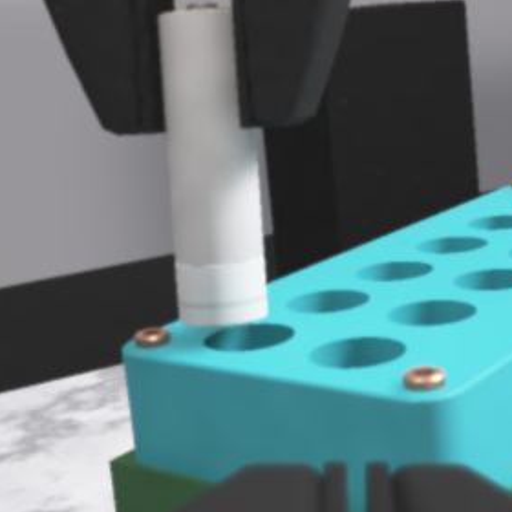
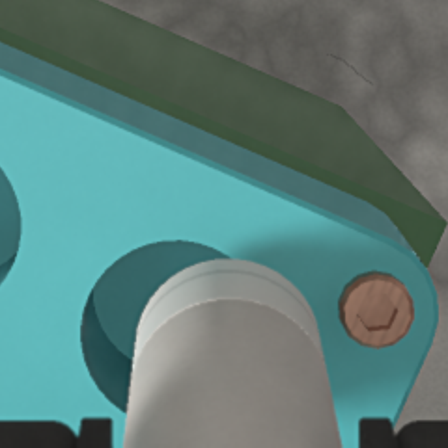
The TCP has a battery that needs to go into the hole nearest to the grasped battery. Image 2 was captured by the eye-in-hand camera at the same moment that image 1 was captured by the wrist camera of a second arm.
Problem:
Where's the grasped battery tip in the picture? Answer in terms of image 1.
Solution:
[223, 319]
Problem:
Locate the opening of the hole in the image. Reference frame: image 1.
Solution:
[249, 337]
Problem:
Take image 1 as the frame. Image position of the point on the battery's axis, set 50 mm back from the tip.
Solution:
[202, 12]
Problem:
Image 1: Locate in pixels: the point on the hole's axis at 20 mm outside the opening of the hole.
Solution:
[236, 217]
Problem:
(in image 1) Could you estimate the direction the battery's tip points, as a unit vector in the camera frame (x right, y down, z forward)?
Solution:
[0.06, 1.00, 0.06]
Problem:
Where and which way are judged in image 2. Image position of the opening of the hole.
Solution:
[175, 333]
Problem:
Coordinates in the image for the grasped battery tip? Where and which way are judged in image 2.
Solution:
[227, 346]
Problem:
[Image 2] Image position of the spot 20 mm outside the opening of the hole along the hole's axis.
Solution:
[172, 406]
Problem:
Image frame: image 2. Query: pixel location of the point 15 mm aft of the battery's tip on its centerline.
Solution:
[231, 422]
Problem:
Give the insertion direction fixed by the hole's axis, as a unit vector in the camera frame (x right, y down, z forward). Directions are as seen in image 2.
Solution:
[-0.01, -0.04, 1.00]
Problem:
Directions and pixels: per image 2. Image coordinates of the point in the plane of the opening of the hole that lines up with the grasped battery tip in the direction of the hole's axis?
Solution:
[226, 336]
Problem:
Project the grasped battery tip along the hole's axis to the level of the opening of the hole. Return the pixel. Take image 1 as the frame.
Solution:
[225, 337]
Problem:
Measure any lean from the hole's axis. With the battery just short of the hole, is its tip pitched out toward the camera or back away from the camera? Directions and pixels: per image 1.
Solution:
Out toward the camera
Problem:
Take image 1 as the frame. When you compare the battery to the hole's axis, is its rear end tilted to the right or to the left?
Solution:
right
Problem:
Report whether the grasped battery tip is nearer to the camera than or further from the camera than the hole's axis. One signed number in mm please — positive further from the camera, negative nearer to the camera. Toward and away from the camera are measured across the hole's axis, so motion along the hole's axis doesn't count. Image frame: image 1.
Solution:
1.5
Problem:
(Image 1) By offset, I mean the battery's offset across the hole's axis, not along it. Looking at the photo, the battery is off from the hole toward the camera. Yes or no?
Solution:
No
